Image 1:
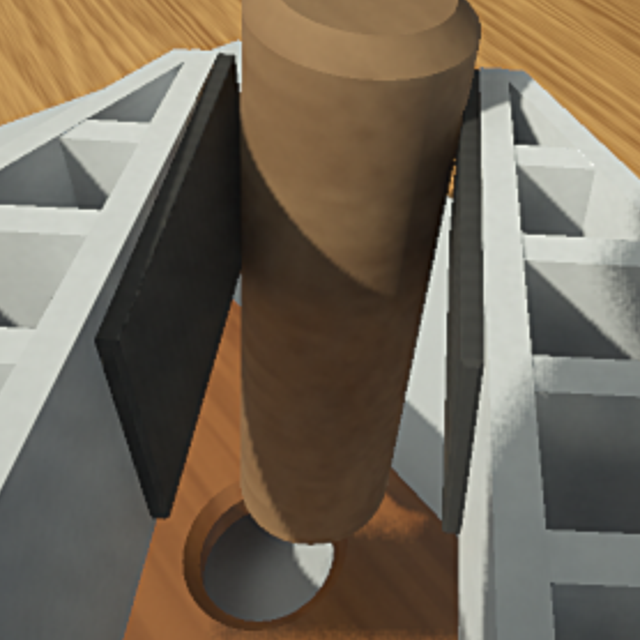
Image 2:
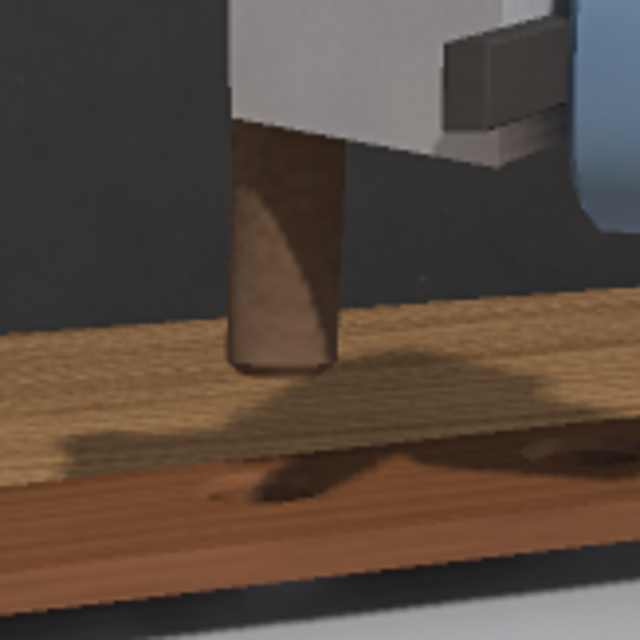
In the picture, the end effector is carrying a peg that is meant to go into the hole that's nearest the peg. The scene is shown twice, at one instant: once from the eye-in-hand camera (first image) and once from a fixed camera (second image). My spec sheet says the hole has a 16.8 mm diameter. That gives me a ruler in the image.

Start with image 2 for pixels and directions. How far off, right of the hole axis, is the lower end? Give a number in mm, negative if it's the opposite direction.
3.1
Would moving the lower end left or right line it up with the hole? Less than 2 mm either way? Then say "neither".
Left
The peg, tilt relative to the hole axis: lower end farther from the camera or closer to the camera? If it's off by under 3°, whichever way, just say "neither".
Closer
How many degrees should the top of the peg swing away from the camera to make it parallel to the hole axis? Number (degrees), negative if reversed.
-5
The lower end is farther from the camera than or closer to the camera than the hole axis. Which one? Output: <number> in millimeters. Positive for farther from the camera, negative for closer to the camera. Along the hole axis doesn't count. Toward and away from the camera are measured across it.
6.0
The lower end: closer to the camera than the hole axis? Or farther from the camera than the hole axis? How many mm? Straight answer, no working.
Farther, 6.0 mm
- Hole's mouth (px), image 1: (266, 545)
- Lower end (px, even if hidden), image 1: (314, 483)
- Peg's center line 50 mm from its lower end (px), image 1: (350, 142)
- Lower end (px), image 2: (280, 373)
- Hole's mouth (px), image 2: (261, 487)
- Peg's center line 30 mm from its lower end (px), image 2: (288, 162)
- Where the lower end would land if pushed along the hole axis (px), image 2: (281, 477)
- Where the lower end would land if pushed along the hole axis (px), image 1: (319, 549)
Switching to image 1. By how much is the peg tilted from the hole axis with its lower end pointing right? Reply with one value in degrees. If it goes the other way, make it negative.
-5
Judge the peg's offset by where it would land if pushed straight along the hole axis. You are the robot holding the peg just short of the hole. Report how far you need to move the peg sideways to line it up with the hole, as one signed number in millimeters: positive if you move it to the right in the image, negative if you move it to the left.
-6.4 mm
